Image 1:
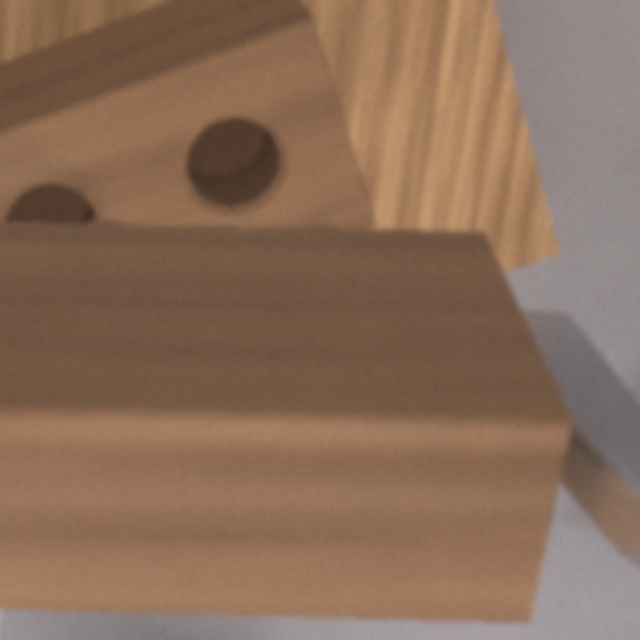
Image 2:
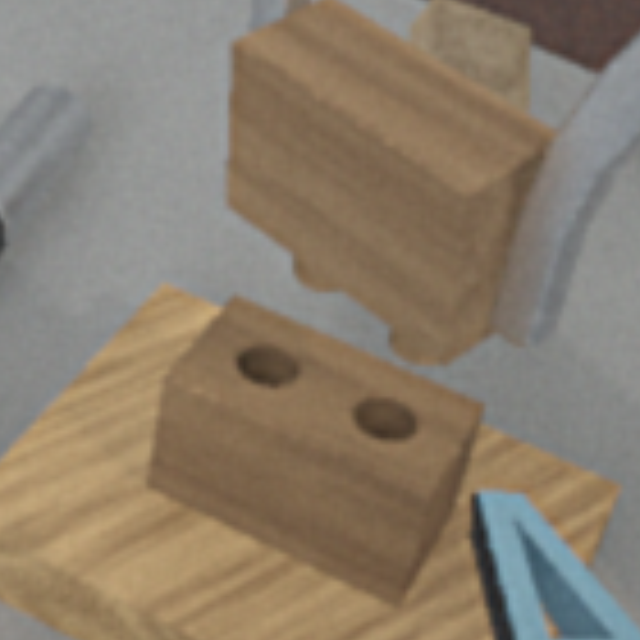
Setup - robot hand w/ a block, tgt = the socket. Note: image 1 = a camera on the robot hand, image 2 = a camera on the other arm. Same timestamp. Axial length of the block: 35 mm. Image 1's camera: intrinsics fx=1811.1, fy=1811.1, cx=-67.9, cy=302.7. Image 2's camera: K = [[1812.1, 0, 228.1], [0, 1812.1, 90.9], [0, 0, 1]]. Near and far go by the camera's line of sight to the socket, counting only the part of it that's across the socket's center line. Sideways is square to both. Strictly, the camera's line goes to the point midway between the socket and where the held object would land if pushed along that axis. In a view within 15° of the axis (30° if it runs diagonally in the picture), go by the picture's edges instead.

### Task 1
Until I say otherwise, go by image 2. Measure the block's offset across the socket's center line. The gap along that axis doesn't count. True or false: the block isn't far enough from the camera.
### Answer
True
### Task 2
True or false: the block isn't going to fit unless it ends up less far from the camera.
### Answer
False
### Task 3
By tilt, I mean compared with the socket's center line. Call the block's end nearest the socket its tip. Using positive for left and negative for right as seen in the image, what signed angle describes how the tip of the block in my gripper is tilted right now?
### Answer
-6°
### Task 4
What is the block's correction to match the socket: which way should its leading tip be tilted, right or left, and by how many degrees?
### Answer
Left, 6 degrees
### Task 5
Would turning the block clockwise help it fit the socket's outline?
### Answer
No.
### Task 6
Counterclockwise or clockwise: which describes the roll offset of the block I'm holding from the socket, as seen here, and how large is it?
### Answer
Clockwise, 21°.
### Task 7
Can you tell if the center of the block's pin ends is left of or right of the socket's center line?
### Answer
Right
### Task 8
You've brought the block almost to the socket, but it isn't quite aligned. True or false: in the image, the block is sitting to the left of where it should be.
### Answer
False
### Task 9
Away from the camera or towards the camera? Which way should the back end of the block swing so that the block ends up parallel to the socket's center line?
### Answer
Away
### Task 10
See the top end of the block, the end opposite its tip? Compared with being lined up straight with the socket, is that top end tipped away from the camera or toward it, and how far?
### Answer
Toward the camera, 4 degrees.
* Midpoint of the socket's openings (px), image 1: (141, 197)
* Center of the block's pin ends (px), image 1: (209, 262)
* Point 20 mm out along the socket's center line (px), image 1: (168, 283)
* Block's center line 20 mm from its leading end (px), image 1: (234, 394)
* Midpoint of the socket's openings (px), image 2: (326, 388)
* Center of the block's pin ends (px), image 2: (371, 309)
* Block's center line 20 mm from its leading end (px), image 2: (383, 187)
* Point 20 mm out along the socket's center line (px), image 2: (353, 273)
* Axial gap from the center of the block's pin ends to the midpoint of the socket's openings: 0.016 m
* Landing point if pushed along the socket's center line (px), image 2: (348, 404)
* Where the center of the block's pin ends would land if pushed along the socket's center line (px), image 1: (184, 193)
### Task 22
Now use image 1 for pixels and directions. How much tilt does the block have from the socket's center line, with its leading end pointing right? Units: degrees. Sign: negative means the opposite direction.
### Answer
+5
